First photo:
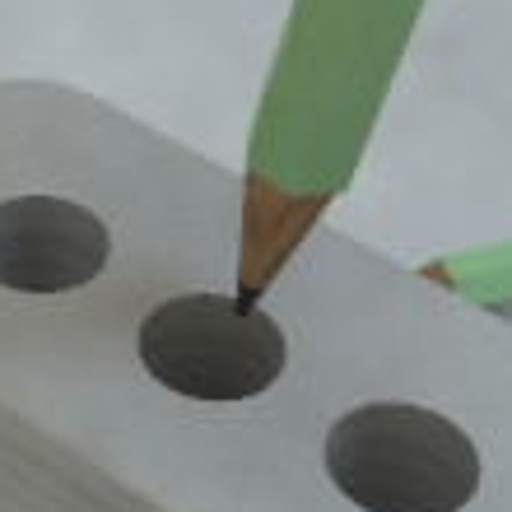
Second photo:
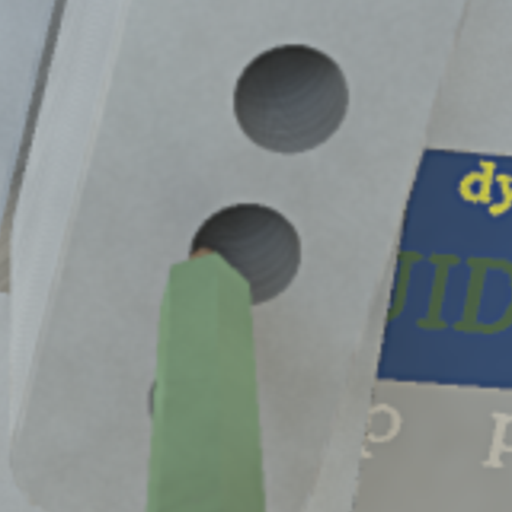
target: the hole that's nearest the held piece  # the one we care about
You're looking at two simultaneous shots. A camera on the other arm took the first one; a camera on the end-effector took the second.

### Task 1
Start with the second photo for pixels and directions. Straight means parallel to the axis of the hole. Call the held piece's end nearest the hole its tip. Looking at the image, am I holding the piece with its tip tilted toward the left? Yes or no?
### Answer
No
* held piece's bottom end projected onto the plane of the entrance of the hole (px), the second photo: (204, 250)
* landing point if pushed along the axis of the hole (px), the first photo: (240, 315)
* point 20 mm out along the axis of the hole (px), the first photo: (242, 143)
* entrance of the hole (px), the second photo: (245, 255)
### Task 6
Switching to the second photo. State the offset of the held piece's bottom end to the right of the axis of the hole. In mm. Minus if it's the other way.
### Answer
-4
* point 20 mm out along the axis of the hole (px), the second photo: (267, 339)
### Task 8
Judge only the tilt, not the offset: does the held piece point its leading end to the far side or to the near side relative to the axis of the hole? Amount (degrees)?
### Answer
8 degrees to the far side
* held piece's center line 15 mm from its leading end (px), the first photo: (295, 165)
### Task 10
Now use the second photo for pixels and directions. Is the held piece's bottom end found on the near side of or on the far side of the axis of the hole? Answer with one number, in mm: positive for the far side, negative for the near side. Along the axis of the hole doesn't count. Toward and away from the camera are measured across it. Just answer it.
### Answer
-2
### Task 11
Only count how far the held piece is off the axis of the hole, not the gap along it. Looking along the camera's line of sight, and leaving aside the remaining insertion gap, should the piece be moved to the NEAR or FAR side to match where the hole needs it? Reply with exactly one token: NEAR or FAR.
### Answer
FAR
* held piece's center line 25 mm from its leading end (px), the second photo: (204, 326)
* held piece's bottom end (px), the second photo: (204, 250)
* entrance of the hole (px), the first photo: (212, 346)
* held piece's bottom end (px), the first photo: (240, 313)
